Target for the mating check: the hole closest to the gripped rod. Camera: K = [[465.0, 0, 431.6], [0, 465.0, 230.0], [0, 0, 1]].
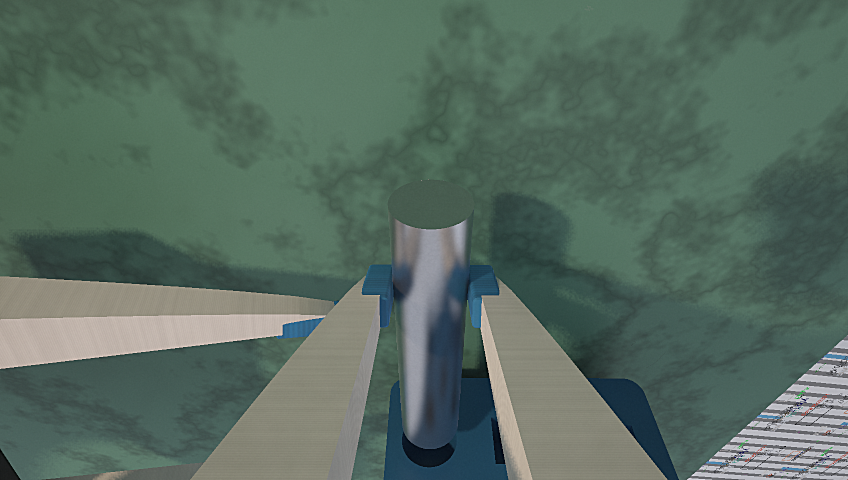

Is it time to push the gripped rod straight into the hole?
Yes. It's lined up and straight, so guide it straight in.

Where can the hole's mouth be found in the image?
[429, 439]

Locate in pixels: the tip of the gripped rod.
[430, 421]

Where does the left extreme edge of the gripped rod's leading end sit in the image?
[402, 421]

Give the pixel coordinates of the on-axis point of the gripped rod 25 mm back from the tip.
[430, 385]

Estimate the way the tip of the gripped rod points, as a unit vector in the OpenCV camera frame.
[-0.01, 0.78, 0.62]

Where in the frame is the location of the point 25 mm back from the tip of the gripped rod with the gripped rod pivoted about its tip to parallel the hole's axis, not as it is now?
[430, 385]

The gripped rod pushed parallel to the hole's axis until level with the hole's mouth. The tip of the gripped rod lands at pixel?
[429, 439]
